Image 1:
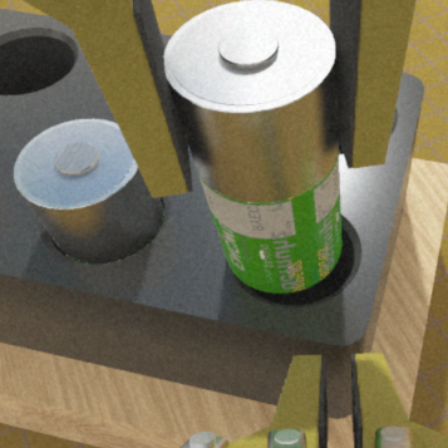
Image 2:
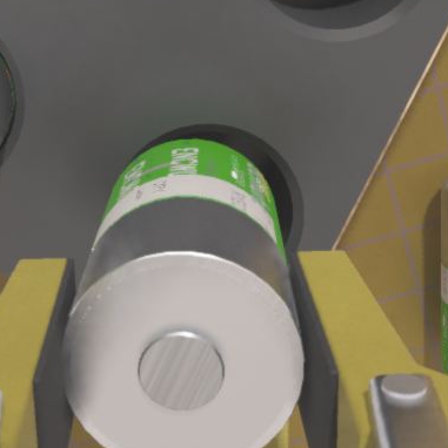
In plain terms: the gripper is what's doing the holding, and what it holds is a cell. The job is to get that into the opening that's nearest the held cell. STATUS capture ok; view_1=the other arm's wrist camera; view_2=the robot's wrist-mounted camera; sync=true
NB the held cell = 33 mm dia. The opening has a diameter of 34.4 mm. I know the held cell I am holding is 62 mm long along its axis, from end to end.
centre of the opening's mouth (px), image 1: (295, 250)
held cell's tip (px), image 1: (283, 244)
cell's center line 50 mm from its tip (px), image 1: (257, 99)
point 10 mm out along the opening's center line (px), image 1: (293, 229)
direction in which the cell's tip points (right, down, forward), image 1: [0.02, 0.49, 0.87]
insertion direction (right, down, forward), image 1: [-0.01, 0.50, 0.87]
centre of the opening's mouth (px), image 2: (207, 218)
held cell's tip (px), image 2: (191, 220)
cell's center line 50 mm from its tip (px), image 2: (183, 332)
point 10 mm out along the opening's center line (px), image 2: (208, 235)
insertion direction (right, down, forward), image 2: [0.00, -0.29, 0.96]
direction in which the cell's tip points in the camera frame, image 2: [0.03, -0.29, 0.96]
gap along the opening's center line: 3.0 mm
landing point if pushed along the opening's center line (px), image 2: (191, 215)
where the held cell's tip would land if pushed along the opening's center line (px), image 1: (284, 250)

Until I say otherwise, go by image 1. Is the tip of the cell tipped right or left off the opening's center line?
right

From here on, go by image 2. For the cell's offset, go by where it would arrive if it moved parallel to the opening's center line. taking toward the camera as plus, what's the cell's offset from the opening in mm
+0.7 mm

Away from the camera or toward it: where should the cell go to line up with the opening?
Away from it
